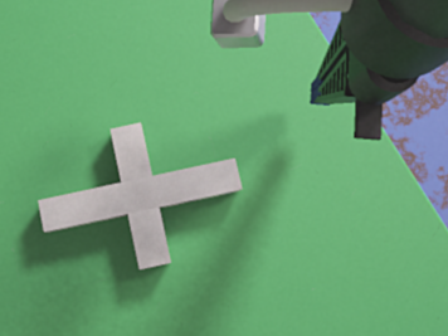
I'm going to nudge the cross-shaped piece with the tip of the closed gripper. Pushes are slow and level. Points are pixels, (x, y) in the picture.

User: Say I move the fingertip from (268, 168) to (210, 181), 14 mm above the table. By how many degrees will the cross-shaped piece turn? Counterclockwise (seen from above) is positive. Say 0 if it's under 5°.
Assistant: 0

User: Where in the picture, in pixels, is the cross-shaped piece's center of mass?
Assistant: (140, 195)

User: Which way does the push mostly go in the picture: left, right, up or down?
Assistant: left
